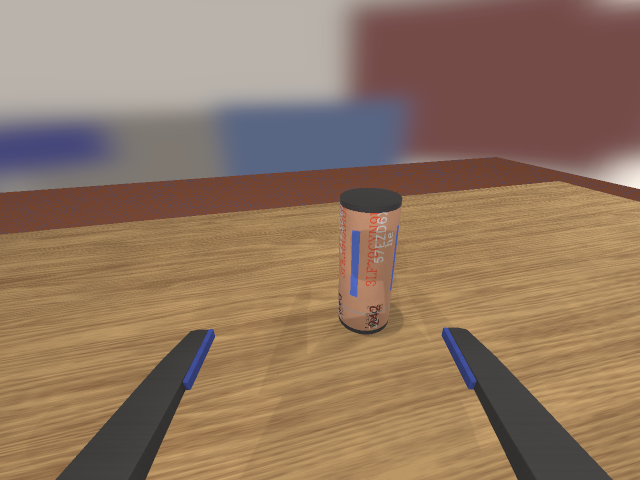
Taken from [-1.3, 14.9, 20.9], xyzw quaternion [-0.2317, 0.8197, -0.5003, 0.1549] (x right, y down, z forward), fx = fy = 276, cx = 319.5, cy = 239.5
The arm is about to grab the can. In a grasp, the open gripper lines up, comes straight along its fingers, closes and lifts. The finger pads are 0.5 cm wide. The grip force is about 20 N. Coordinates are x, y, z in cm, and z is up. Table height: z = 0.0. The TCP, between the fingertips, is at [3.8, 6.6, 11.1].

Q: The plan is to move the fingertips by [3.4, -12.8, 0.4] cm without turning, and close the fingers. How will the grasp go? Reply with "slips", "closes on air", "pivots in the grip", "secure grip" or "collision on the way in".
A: secure grip
